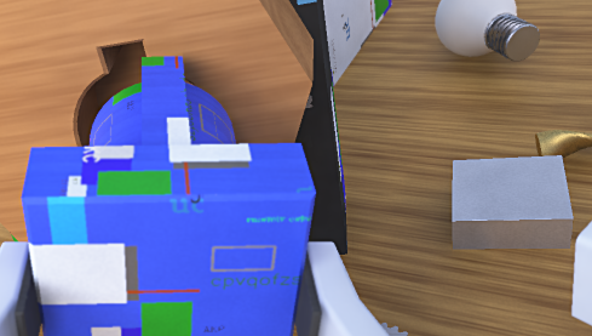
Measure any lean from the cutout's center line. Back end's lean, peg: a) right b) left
a
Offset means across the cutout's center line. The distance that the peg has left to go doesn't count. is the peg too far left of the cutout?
no
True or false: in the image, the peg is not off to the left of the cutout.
True
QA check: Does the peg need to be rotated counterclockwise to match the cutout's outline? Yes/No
Yes
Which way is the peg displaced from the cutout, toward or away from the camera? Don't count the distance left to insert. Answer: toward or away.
toward
